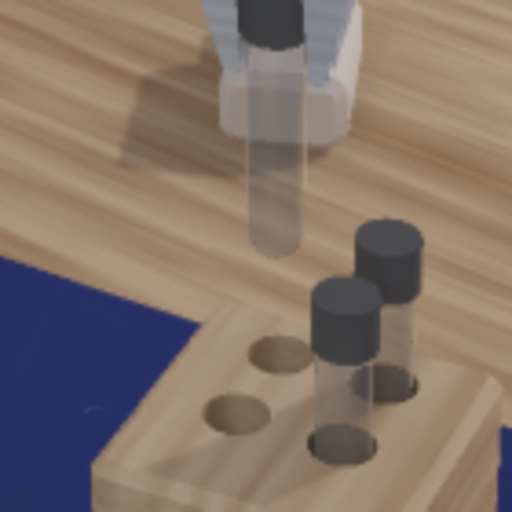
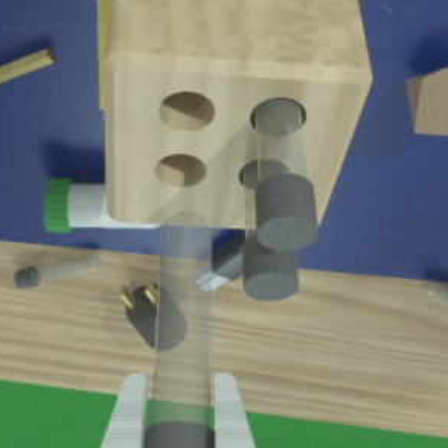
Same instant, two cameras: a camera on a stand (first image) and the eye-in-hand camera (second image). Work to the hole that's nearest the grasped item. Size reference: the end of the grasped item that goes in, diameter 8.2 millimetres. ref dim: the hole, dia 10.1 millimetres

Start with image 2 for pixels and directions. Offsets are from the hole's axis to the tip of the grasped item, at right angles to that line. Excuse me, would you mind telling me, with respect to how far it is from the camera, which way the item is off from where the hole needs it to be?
Too far from the camera
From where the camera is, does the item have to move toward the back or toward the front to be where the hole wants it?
front
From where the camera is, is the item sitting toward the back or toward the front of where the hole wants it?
back
